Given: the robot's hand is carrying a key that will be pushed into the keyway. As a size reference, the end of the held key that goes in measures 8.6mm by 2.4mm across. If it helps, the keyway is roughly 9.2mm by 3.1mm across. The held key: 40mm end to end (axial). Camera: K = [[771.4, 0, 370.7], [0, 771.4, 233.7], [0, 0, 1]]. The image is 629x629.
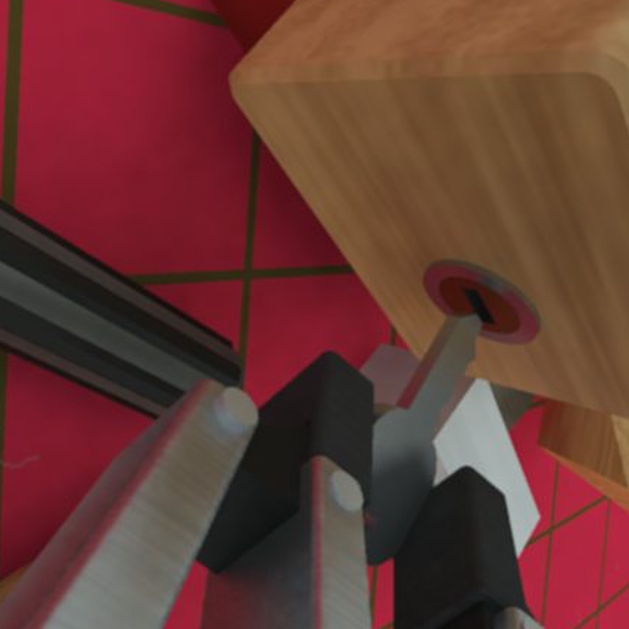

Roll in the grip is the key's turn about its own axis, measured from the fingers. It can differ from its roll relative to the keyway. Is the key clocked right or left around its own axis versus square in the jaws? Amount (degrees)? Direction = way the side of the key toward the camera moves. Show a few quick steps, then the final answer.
Across its tip, its midline runs from (467, 316) to (479, 319)
Square in the fingers, that would run from (468, 318) to (478, 317)
So it's rolled about 25° right
Answer: Right, 25°
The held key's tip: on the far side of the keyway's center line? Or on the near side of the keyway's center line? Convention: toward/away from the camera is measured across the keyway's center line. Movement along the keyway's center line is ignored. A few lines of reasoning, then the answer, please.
Tip at (473, 317), keyway at (478, 306)
Gap along the axis ≈ 3.0 mm
Pushed straight in, it lands at (481, 303)
Its miss has a component of 3.9 px to the near side
Scale that way ≈ 2.8 px/mm
Offset = 3.9 / 2.8 = 1.4 mm
Answer: Near side
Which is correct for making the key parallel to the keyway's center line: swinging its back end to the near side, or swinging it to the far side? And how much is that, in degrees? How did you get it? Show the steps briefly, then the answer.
Tip at (473, 317)
30 mm back along its center line: (378, 485)
If it were straight, that would be at (379, 485)
The difference has a component of 0.1 px to the near side
At about 1.53 px/mm, that's 0.1 / 1.53 = 0.1 mm
Its back end leans asin(0.1 / 30) = 0° that way
Answer: 0°
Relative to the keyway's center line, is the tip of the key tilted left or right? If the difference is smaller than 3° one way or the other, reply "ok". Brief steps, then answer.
Tip at (473, 317)
30 mm back along its center line: (378, 485)
If it were straight, that would be at (379, 485)
The difference has a component of 0.8 px left
At about 7.21 px/mm, that's 0.8 / 7.21 = 0.1 mm
Its back end leans asin(0.1 / 30) = 0° that way
Answer: ok
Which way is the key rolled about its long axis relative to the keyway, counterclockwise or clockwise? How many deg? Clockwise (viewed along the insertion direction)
0°
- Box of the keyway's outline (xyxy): [460, 286, 496, 324]
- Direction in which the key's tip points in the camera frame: [0.50, -0.73, 0.45]
